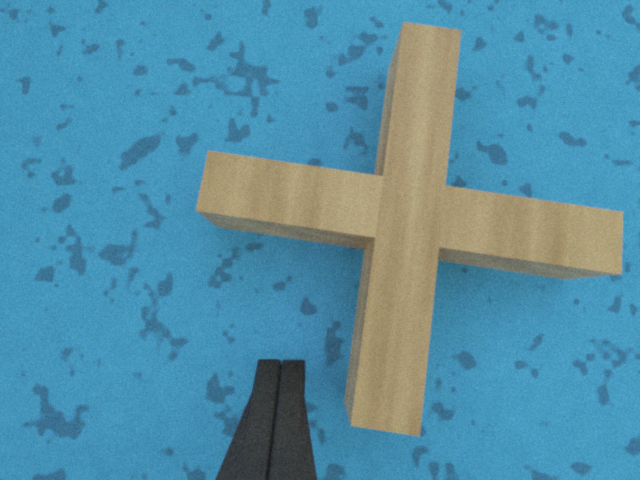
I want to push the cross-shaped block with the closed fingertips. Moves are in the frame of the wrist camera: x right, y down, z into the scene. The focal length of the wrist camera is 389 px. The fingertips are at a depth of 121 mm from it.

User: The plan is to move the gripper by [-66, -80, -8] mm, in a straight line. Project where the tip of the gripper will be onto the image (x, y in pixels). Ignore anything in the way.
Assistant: [53, 101]

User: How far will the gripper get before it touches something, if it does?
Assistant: All the way

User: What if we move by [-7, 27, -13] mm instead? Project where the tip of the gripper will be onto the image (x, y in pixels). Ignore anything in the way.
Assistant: [251, 478]
